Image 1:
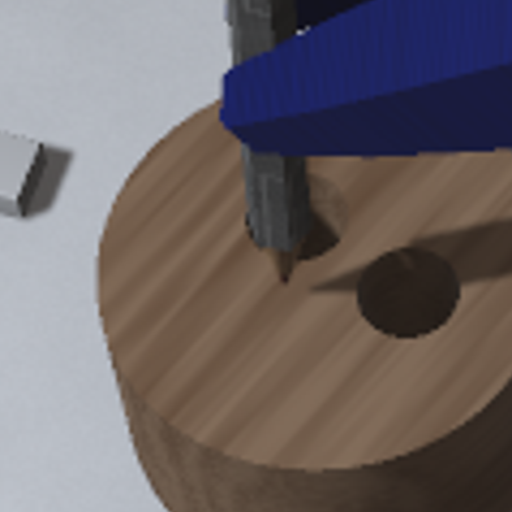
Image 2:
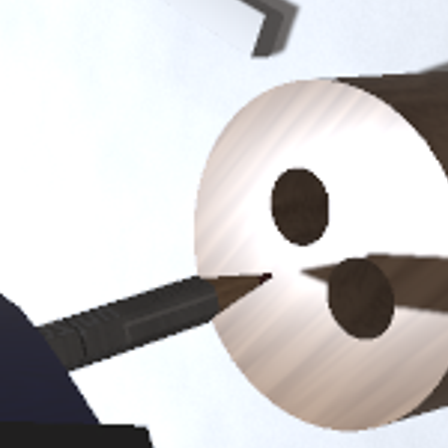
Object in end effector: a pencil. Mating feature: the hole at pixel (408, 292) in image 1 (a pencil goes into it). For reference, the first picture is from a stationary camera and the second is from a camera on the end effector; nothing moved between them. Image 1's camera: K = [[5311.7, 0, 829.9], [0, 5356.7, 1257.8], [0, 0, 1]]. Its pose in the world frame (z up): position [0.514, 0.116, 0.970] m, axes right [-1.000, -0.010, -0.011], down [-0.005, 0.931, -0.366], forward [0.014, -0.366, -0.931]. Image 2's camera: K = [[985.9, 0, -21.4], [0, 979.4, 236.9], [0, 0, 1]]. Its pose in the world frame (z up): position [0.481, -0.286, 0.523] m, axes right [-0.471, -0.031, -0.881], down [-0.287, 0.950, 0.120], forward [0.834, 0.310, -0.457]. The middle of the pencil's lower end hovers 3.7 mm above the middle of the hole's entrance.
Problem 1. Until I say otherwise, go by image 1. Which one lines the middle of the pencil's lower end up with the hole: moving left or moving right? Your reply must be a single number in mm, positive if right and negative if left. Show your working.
Leading end at (285, 281), hole at (408, 292)
Gap along the axis ≈ 3.7 mm
Pushed straight in, it lands at (288, 297)
Its miss has a component of 119.0 px left
Scale that way ≈ 8.14 px/mm
Offset = 119.0 / 8.14 = 14.6 mm
=> 14.6

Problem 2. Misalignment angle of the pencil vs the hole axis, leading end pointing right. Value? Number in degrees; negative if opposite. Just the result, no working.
-3

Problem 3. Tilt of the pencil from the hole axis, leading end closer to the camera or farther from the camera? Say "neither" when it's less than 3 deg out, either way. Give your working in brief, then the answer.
Leading end at (285, 281)
50 mm back along its center line: (267, 78)
If it were straight, that would be at (238, 44)
The difference has a component of 36.9 px closer to the camera
At about 7.51 px/mm, that's 36.9 / 7.51 = 4.9 mm
Its back end leans asin(4.9 / 50) = 6° that way, so its leading end points farther from the camera
=> Farther
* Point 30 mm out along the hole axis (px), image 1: (386, 155)
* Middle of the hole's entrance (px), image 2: (359, 298)
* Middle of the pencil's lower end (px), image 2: (270, 275)
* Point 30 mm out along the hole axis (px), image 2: (205, 330)
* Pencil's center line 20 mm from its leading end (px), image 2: (178, 306)
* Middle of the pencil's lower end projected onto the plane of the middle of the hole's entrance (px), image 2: (287, 272)

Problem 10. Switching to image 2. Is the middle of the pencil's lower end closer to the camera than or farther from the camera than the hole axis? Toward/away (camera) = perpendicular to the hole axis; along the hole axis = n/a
Farther

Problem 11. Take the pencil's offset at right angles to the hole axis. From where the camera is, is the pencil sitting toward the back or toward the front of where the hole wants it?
back
